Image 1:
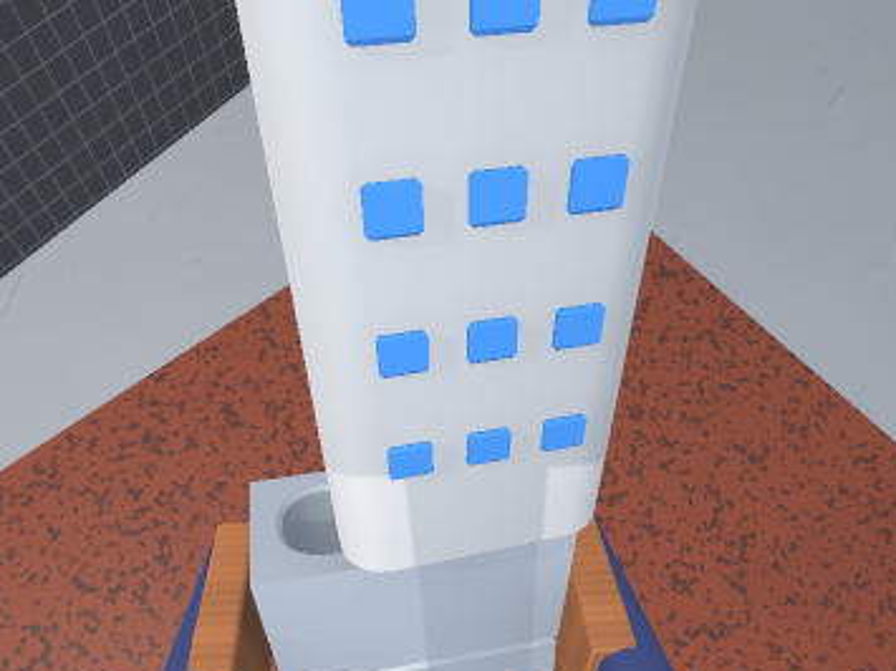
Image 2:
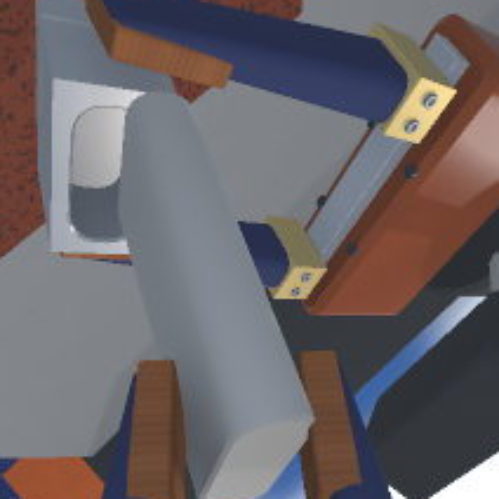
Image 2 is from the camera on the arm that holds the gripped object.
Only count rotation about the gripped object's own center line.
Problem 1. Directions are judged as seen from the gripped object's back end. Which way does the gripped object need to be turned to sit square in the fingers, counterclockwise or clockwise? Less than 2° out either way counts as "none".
Counterclockwise
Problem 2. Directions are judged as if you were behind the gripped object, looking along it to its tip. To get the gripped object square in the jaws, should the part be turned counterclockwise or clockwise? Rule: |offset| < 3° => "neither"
Counterclockwise
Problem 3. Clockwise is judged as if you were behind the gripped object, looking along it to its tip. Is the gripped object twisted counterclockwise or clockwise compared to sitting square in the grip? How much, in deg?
Clockwise, 17°
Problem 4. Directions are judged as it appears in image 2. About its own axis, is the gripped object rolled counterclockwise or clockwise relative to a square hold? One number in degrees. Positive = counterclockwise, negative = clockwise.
-17
